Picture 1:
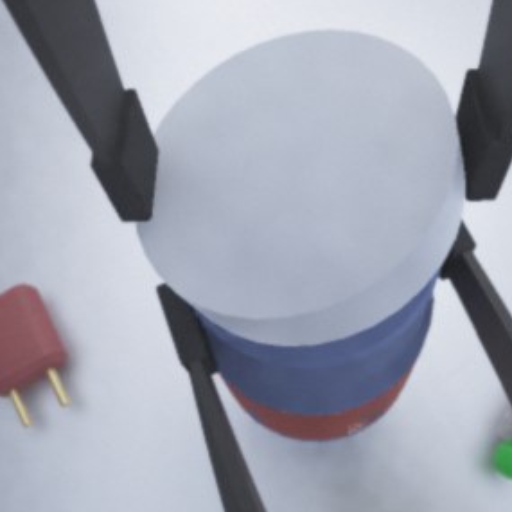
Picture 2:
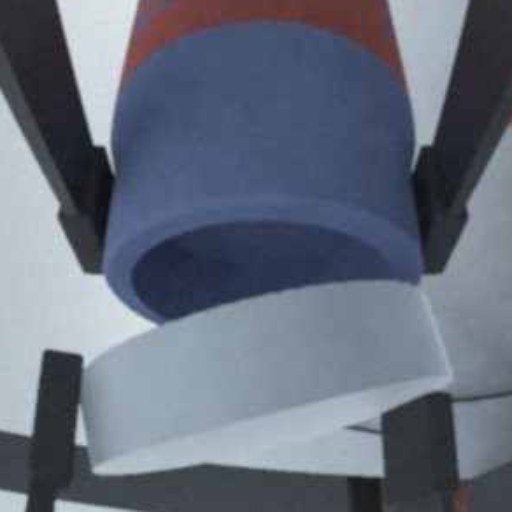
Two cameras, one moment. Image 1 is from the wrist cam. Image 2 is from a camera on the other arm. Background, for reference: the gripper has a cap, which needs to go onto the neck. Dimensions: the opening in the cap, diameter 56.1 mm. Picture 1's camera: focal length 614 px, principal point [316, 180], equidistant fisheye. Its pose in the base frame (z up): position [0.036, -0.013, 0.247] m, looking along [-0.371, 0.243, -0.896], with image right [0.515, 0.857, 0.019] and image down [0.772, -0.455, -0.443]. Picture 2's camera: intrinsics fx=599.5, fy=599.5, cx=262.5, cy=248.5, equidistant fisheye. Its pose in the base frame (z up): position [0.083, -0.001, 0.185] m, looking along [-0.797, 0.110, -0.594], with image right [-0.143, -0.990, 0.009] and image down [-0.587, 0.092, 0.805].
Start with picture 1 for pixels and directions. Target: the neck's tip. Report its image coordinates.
[308, 235]

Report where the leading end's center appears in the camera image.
[308, 195]

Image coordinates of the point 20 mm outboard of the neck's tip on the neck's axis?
[305, 182]

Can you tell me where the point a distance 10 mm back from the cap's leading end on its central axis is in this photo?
[291, 166]

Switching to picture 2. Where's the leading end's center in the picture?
[254, 353]

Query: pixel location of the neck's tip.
[263, 290]

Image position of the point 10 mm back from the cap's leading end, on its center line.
[269, 410]

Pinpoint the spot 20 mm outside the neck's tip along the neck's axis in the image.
[263, 404]

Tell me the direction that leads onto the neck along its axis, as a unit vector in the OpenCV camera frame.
[0.00, -0.87, 0.49]

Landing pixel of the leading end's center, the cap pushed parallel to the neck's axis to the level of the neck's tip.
[254, 298]

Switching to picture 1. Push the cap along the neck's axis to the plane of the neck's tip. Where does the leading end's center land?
[309, 221]

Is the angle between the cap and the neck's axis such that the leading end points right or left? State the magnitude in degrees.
right, 15.6°

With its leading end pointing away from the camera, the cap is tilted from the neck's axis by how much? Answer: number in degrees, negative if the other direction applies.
-1.3

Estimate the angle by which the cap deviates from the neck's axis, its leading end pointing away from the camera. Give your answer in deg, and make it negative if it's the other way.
-1.3

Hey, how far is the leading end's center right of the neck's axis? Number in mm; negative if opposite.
0.4

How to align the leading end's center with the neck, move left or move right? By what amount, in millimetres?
left, 0.4 mm

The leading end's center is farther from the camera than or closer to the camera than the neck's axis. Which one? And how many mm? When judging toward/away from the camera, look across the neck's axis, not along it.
farther, 3.3 mm

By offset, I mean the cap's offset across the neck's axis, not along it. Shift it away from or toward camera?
Toward
